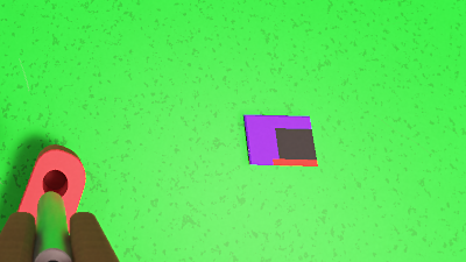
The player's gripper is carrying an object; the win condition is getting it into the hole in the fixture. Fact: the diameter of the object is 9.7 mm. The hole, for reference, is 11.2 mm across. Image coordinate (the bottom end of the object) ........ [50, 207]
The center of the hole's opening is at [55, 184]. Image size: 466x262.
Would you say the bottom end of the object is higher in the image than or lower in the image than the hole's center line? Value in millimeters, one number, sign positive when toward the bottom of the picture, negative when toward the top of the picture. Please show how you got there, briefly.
Tip at [50, 207], hole at [55, 184]
Gap along the axis ≈ 35.2 mm
Pushed straight in, it lands at [50, 186]
Its miss has a component of 2.4 px toward the bottom of the picture
Scale that way ≈ 2.61 px/mm
Offset = 2.4 / 2.61 = 0.9 mm
Answer: 0.9
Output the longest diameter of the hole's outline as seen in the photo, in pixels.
29
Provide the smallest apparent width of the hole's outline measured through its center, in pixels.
26
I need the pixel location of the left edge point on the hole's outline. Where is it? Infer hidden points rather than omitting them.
[42, 184]
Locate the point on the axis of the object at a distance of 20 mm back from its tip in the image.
[51, 225]
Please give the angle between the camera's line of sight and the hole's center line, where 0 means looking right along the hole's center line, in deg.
10
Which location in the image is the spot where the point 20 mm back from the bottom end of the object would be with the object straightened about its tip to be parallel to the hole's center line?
[50, 223]
